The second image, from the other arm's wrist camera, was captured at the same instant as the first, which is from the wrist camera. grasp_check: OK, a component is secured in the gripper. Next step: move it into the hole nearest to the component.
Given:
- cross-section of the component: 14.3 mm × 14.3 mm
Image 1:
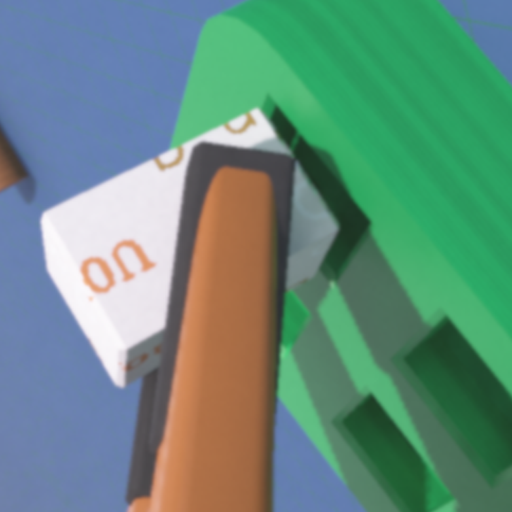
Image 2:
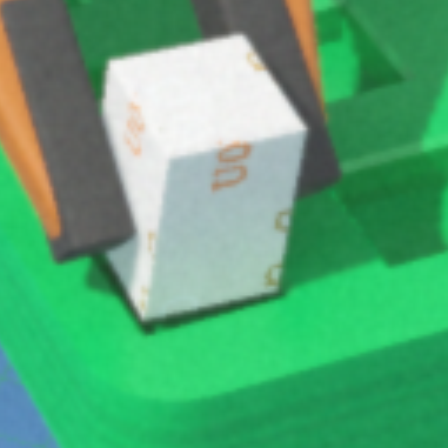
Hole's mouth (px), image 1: (302, 194)
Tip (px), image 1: (290, 193)
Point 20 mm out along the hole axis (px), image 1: (133, 302)
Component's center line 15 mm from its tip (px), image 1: (156, 266)
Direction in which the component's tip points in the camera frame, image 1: [0.78, -0.43, 0.46]
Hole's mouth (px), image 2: (186, 264)
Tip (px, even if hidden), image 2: (181, 259)
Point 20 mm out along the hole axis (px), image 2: (187, 109)
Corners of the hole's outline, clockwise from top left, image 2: (87, 237), (223, 200), (287, 291), (146, 330)
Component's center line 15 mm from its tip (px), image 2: (198, 150)
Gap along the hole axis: 1 mm
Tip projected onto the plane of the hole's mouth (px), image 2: (181, 269)
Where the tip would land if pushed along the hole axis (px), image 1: (300, 187)
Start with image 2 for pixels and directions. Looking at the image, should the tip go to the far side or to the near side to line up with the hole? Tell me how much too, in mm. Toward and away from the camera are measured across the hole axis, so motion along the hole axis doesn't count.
1 mm to the far side
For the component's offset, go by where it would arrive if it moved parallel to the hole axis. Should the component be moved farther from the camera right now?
Yes
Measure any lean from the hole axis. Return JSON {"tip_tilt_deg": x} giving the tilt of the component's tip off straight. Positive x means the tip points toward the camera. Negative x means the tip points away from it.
{"tip_tilt_deg": -3}
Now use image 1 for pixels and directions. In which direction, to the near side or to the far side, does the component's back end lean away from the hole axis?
Far side
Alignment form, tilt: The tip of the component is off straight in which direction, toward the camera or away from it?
The tip is off straight by 5° toward the camera.
